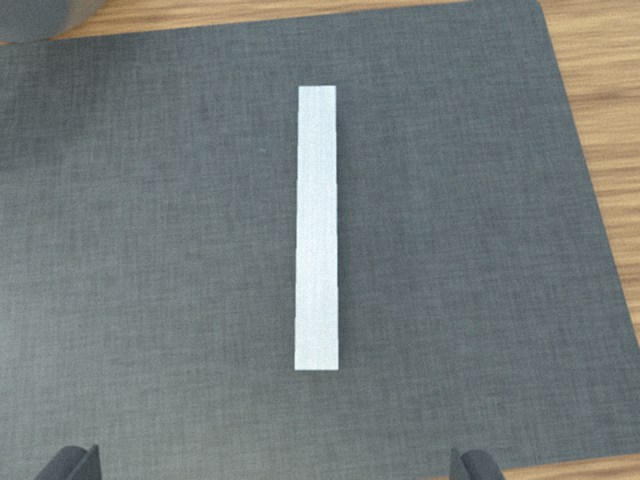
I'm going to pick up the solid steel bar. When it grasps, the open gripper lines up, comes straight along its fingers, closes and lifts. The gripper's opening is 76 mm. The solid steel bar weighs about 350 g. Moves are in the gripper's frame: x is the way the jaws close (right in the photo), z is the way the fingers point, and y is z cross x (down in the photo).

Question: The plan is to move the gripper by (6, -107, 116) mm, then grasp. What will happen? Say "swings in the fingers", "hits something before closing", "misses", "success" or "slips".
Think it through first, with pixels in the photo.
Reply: Open fingertips: (230, 71) and (400, 72)
Their height above the table: 34 mm
Way in: clear.
Between the pads: nothing. They close 13 mm short of it.
Answer: misses
